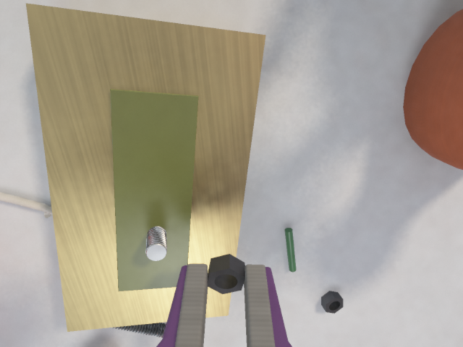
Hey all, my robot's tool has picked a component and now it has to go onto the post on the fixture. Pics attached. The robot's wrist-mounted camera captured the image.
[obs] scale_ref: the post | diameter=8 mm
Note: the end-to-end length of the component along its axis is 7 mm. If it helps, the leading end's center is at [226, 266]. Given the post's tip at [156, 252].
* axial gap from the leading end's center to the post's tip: 7.4 mm
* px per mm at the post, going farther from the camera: 2.2
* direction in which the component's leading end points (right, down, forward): [0.01, -0.54, 0.84]

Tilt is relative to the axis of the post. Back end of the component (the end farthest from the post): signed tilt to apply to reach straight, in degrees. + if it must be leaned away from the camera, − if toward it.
-10°

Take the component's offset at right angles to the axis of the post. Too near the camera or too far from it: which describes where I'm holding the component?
Too far from it.

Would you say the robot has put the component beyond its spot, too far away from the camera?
Yes
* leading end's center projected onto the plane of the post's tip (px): [222, 254]
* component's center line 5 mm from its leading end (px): [226, 277]
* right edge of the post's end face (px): [166, 250]
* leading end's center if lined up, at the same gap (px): [156, 265]

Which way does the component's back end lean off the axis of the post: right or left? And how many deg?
13° left

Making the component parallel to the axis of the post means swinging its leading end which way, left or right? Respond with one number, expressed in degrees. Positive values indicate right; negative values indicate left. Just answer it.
-13
